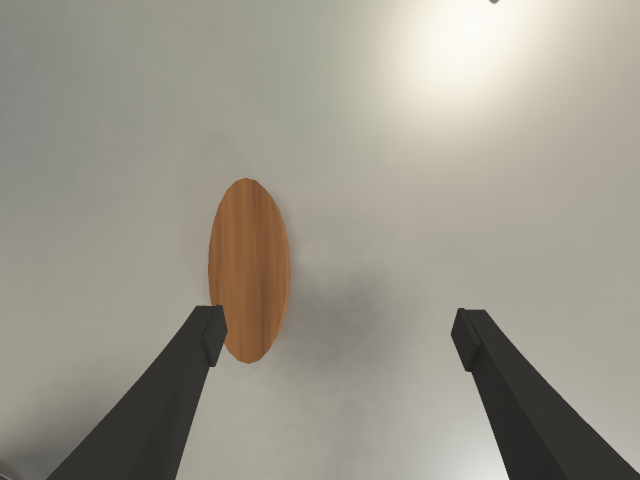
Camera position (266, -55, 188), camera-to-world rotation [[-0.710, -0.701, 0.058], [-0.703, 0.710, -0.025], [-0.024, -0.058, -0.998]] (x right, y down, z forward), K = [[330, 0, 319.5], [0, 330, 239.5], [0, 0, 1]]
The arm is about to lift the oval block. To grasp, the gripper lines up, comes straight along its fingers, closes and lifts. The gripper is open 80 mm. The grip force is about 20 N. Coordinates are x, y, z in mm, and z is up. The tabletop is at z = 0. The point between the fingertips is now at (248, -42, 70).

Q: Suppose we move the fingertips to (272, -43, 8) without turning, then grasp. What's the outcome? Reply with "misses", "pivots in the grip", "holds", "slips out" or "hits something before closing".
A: hits something before closing

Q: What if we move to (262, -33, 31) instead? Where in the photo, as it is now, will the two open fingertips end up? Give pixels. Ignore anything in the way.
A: (217, 296) and (386, 298)
